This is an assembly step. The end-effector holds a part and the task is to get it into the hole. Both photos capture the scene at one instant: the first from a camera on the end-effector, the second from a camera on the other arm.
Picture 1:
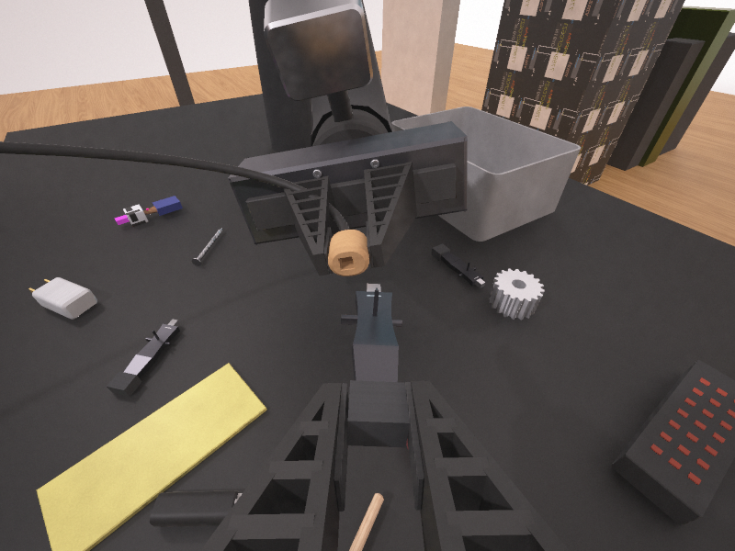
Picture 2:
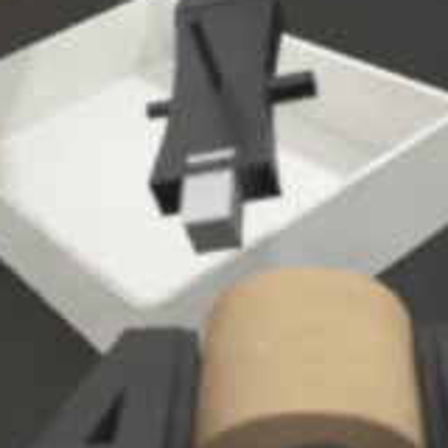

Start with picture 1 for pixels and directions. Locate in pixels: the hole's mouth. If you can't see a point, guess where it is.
(346,263)
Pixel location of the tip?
(373,289)
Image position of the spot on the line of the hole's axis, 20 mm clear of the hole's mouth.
(345,293)
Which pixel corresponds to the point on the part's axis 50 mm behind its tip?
(376,387)
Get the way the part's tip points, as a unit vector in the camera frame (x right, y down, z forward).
[0.00, -0.48, 0.87]
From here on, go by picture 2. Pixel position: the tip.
(211,236)
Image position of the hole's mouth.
(315,317)
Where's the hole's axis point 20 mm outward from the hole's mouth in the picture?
(311,172)
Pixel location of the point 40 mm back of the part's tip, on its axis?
(230,5)
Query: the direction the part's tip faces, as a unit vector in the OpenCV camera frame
[-0.01, 0.56, -0.83]
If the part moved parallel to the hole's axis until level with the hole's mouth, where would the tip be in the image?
(200,352)
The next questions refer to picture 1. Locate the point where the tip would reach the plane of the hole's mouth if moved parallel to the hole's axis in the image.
(372,267)
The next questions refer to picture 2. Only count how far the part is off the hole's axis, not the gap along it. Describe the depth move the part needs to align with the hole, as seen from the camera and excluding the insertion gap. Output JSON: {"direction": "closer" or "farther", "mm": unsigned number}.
{"direction": "closer", "mm": 4.6}
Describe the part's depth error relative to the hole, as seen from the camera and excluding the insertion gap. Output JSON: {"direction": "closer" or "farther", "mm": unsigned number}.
{"direction": "farther", "mm": 4.6}
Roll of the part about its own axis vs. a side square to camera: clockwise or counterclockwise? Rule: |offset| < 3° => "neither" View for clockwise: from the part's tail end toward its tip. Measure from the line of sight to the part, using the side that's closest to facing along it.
clockwise
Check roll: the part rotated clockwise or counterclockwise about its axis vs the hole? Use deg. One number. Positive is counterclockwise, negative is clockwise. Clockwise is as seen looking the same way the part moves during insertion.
-13
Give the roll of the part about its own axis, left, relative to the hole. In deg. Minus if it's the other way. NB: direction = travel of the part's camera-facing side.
13
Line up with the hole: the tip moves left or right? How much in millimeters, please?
right, 10.0 mm
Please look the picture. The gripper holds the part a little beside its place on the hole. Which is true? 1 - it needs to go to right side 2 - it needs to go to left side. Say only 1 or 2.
1
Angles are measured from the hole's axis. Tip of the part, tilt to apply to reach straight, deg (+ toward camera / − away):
7°
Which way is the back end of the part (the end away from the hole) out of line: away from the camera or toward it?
Toward it
